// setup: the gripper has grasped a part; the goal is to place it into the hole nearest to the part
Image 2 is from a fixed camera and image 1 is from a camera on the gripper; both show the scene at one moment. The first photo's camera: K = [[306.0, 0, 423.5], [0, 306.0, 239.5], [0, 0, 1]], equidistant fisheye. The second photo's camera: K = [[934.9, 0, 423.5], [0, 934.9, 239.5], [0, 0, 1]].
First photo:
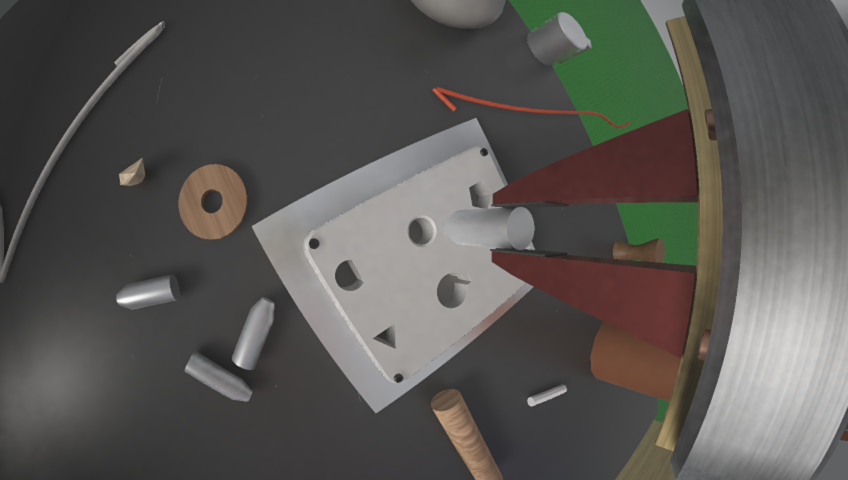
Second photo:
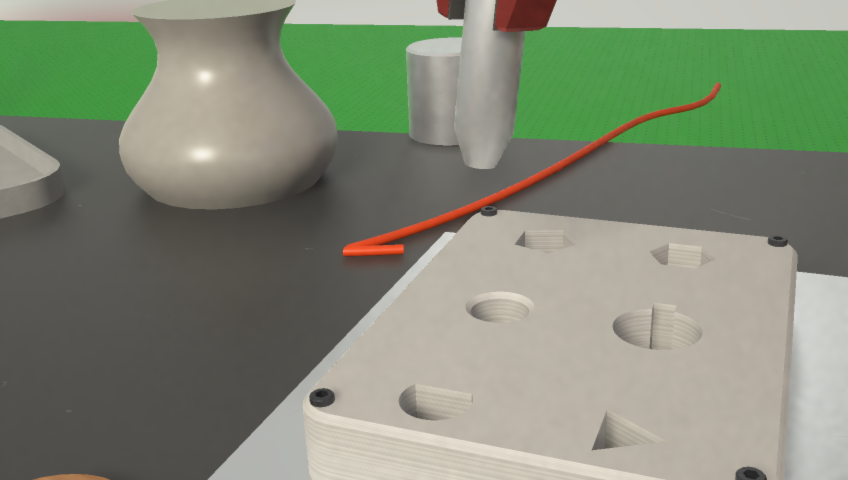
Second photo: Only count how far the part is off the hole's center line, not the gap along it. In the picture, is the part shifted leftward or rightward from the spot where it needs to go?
It's shifted leftward.
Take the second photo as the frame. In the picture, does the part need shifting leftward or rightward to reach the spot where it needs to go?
It needs shifting rightward.
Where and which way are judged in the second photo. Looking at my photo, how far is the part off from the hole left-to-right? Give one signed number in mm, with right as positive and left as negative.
-4 mm
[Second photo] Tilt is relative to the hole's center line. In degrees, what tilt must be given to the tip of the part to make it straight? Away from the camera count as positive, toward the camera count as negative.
+2°
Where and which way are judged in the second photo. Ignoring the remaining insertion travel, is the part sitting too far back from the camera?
No.
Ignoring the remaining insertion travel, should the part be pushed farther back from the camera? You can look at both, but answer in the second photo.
Yes.
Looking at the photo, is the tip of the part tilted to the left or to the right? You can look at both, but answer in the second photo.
To the left.
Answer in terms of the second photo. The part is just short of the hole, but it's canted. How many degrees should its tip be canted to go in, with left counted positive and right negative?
-6°
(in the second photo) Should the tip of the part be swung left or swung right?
It should be swung right.
